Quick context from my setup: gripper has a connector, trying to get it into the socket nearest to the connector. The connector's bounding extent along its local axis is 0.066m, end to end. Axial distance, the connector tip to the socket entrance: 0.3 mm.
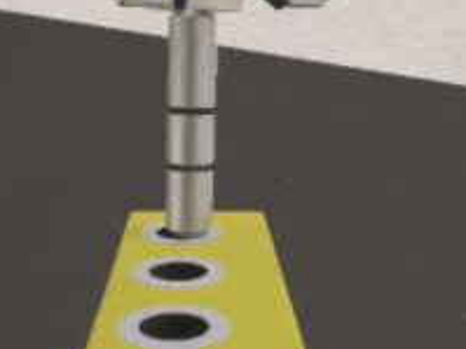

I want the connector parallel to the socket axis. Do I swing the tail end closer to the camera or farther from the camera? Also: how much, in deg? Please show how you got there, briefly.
If it were straight, the connector would be seen about 74° from end-on
It's seen about 76° from end-on
Its tail end leans 76 - 74 = 2° farther from the camera, so its leading end points closer to the camera
Answer: closer, 2°
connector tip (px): (188, 233)
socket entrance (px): (181, 232)
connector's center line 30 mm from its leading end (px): (193, 10)
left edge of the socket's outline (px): (155, 232)
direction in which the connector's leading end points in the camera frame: [-0.02, 0.99, 0.17]
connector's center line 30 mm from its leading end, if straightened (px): (188, 9)
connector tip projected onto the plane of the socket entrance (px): (188, 235)
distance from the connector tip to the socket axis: 1.7 mm
